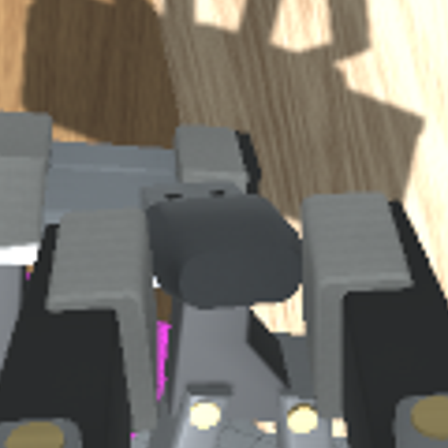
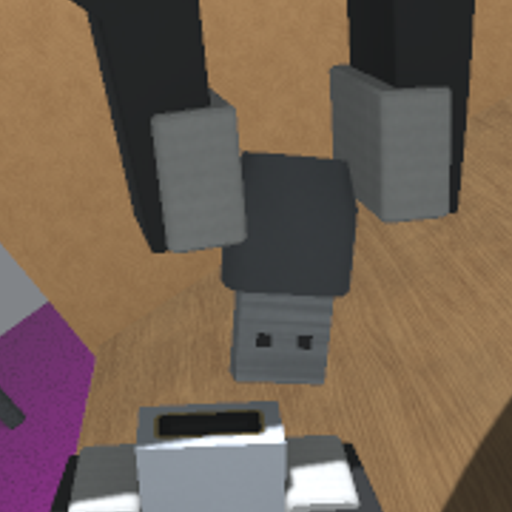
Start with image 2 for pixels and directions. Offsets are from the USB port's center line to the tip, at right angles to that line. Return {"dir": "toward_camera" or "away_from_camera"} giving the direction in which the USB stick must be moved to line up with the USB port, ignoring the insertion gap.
{"dir": "toward_camera"}
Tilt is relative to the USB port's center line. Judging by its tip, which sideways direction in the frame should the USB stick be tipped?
Right
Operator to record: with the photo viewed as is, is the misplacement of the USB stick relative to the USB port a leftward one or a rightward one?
Rightward
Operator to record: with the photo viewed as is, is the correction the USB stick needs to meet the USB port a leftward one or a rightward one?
Leftward
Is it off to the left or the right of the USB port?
right
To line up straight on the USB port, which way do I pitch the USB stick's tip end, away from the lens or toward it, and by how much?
Away from the lens, 11°
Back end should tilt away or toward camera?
toward
